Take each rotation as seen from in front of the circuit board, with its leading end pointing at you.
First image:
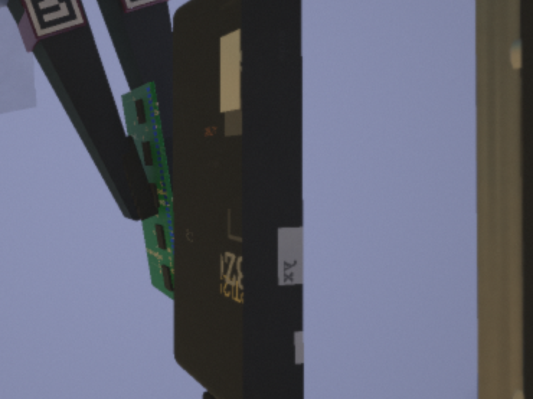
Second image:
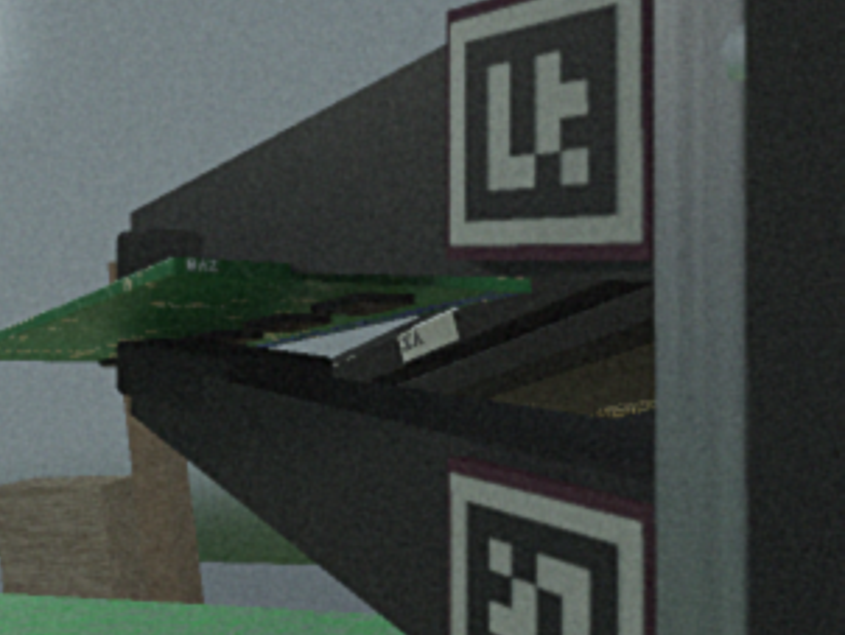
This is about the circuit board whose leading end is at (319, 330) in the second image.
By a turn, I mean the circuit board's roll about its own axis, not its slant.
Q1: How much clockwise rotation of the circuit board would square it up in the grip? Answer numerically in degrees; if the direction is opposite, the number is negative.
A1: -11
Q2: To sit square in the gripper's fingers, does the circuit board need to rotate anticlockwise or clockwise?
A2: Anticlockwise
